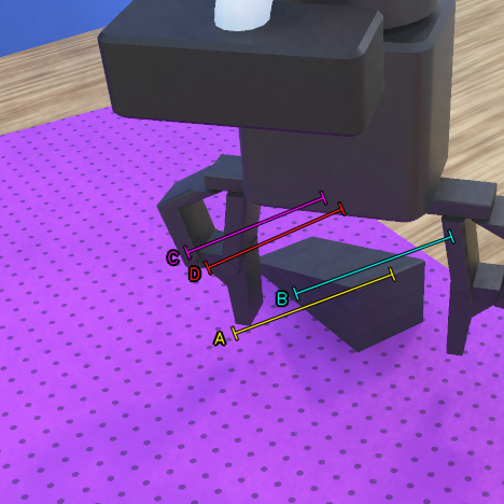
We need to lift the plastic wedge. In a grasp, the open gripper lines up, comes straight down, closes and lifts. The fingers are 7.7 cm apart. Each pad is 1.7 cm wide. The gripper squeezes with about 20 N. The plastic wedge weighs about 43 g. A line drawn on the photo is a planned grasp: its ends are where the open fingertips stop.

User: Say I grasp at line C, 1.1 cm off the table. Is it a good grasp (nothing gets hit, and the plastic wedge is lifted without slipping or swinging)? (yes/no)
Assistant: no
